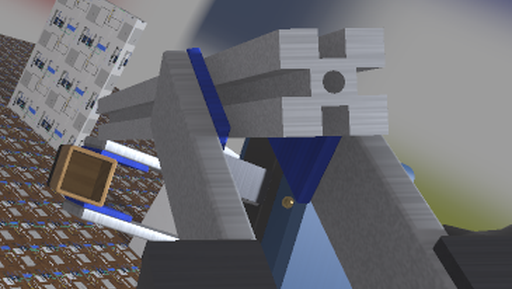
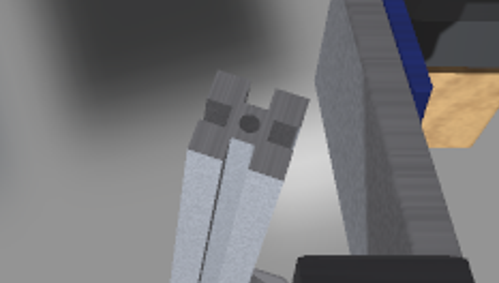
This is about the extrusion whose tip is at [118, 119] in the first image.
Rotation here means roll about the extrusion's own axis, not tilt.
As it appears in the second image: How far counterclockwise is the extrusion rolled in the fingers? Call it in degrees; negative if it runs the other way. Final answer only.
0
